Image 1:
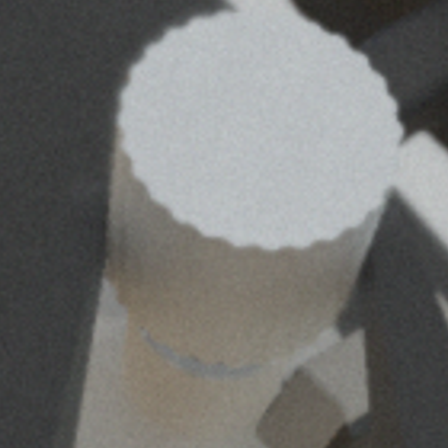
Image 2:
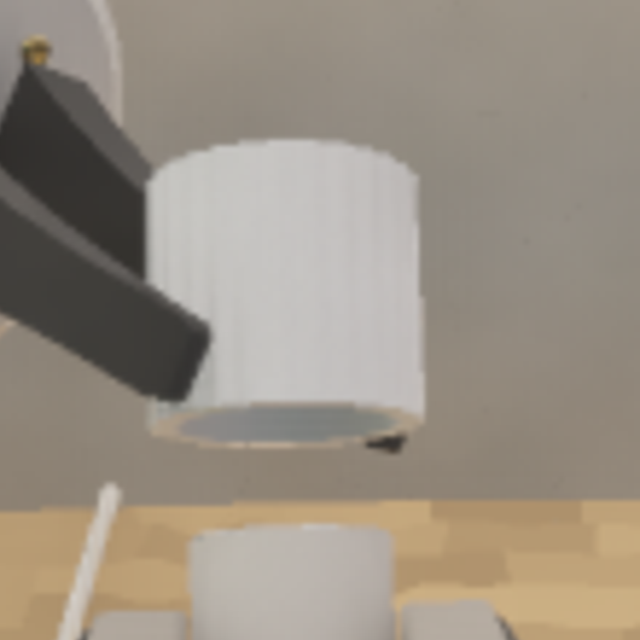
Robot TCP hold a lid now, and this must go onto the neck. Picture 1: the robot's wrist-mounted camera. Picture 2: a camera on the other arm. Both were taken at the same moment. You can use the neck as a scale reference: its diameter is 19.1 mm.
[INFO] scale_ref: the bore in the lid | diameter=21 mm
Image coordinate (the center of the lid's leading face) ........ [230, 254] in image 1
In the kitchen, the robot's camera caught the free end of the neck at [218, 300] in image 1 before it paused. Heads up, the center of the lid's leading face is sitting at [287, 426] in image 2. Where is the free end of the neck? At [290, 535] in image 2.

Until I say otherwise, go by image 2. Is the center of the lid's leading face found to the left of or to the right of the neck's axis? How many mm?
0 mm
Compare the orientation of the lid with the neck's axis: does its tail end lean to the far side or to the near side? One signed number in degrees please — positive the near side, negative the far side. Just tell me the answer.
0
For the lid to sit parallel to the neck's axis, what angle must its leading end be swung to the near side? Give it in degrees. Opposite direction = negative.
0
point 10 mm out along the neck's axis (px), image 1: [230, 256]
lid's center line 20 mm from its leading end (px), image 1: [256, 149]
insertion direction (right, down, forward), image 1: [-0.16, 0.45, 0.88]
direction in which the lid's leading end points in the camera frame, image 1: [-0.16, 0.46, 0.87]
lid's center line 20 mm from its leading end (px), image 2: [282, 225]
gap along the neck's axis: 10 mm
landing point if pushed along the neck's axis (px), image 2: [290, 535]
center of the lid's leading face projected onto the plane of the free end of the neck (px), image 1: [218, 300]
